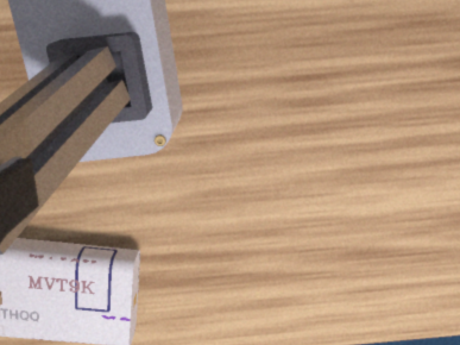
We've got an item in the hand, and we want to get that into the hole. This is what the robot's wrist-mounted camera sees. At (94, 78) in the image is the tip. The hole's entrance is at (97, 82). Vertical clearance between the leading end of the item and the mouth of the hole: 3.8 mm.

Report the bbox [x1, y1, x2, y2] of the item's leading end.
[56, 46, 130, 109]
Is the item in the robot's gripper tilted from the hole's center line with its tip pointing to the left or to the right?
Right
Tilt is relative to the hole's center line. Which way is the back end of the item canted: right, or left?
It's canted left.
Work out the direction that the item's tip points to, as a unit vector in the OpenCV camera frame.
[0.11, -0.53, 0.84]
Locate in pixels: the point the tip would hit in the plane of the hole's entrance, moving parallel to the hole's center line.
(97, 76)
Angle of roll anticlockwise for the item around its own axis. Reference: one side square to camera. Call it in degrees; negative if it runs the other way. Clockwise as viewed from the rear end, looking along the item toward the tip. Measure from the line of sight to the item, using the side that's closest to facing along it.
-26
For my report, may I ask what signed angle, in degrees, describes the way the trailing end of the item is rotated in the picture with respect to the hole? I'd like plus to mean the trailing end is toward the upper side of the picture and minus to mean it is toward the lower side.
-12°
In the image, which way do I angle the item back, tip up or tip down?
Tip down
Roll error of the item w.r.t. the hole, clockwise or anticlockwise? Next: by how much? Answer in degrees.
9 degrees anticlockwise
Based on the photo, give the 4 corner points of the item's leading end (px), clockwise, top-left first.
(56, 58), (107, 46), (130, 98), (81, 109)
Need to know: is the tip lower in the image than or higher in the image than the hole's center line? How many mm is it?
2 mm higher
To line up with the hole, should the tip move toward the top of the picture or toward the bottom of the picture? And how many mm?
2 mm down
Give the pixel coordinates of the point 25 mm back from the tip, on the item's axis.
(62, 109)
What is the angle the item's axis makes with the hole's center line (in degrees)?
15
